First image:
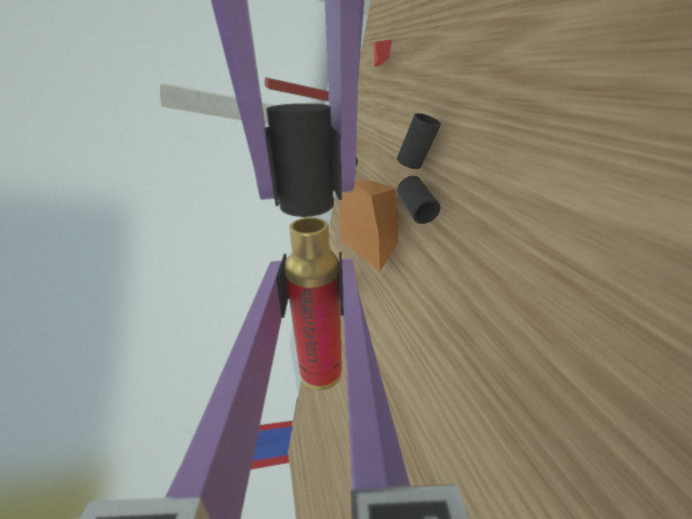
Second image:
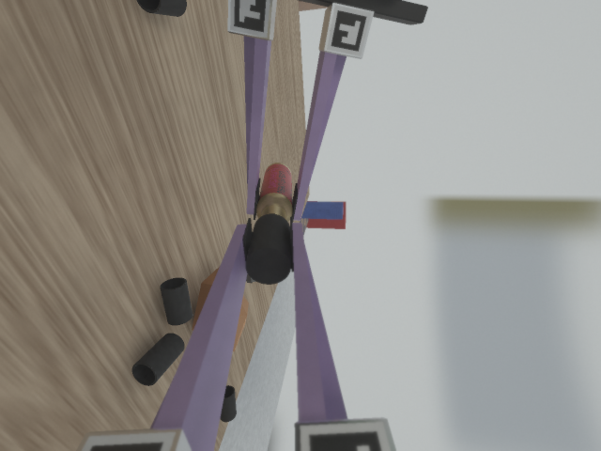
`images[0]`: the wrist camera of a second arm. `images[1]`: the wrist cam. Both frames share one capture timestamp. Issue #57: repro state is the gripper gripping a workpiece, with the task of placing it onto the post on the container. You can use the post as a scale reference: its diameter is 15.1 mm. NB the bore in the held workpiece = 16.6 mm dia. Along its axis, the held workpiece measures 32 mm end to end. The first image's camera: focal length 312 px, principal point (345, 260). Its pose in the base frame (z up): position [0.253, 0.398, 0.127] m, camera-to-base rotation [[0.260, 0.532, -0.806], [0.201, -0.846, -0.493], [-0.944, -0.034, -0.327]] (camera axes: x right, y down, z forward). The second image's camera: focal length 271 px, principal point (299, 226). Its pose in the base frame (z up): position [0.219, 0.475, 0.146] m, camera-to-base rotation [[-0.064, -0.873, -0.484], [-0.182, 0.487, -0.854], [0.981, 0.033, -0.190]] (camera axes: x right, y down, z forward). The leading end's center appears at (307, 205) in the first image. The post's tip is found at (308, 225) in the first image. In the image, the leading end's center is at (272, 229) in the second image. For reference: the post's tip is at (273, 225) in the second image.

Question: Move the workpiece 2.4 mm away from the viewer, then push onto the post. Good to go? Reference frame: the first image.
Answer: Yes. It's already straight, so go ahead.
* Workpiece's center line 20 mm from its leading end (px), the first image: (302, 148)
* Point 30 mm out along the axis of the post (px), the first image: (301, 143)
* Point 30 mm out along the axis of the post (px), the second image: (269, 256)
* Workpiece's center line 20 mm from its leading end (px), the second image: (270, 251)
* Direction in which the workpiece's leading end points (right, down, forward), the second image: [-0.04, -0.48, 0.88]
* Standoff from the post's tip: 9.0 mm
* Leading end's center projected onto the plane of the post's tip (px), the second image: (273, 221)
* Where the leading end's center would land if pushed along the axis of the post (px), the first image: (309, 228)
